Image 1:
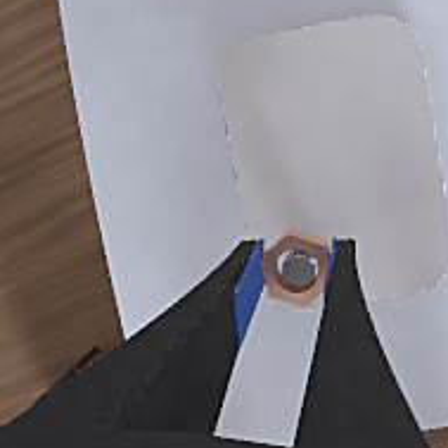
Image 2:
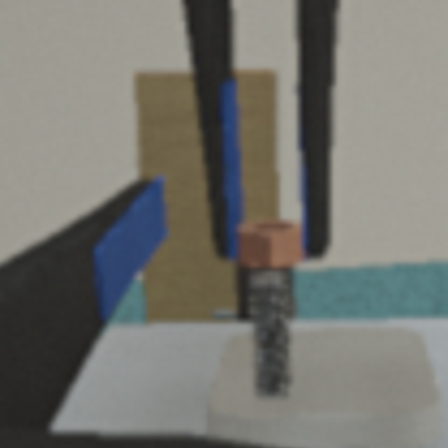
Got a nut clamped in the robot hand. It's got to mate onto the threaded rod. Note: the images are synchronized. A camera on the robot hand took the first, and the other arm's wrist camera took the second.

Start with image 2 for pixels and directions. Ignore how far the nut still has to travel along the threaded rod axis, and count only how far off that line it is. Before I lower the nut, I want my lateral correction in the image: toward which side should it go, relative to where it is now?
The left.
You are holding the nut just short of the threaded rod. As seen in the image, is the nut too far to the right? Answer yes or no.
Yes
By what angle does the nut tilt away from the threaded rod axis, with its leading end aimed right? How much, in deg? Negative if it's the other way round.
0
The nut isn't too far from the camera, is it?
Yes, it is.
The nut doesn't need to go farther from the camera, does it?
No, it doesn't.
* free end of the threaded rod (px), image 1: (299, 274)
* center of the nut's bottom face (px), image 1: (299, 263)
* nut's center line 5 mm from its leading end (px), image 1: (297, 269)
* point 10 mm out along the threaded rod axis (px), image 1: (295, 284)
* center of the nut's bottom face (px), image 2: (272, 260)
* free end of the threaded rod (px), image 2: (268, 275)
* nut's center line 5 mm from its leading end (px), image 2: (271, 235)
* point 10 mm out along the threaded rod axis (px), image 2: (267, 225)
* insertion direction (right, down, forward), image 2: [0.00, 0.99, 0.16]
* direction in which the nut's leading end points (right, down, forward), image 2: [0.01, 0.98, 0.19]
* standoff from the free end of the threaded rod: 2.6 mm
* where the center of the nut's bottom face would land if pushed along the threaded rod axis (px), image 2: (273, 273)
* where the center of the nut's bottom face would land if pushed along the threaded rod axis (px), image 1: (300, 261)
